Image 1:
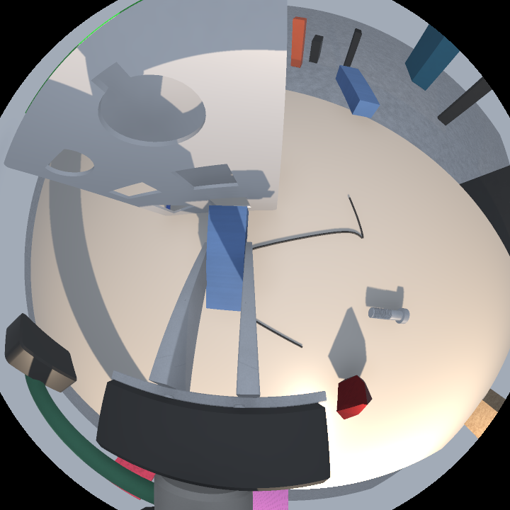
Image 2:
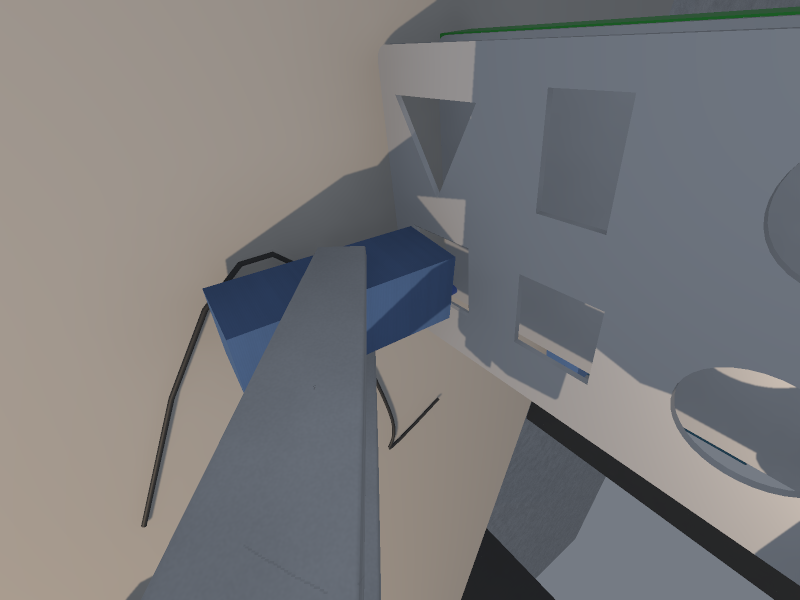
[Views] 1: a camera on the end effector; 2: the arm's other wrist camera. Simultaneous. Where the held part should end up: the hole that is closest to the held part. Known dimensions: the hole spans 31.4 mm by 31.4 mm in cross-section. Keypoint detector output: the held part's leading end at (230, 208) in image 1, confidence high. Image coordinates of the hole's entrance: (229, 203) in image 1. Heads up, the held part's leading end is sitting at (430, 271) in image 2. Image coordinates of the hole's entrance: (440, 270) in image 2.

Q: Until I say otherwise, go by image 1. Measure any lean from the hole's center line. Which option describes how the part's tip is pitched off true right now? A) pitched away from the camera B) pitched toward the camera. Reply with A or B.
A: B
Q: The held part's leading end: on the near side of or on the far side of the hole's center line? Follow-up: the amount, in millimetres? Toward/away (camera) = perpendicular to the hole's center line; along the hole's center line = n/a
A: 2.6 mm to the far side
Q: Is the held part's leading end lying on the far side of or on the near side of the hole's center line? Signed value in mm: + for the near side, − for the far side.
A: -2.6
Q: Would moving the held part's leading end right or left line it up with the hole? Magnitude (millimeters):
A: 0.7 mm left
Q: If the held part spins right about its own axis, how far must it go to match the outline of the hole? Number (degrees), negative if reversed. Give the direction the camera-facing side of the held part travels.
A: -5
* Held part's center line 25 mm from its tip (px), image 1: (228, 237)
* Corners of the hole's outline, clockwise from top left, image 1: (206, 199), (245, 197), (250, 207), (217, 208)
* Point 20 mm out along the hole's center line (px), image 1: (229, 226)
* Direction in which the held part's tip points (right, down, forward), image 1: [0.06, -0.99, -0.10]
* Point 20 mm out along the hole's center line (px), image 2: (404, 289)
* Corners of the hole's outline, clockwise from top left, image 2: (414, 227), (466, 249), (467, 314), (420, 286)
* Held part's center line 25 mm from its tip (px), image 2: (380, 290)
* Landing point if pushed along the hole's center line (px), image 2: (436, 268)
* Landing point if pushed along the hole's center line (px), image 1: (230, 204)
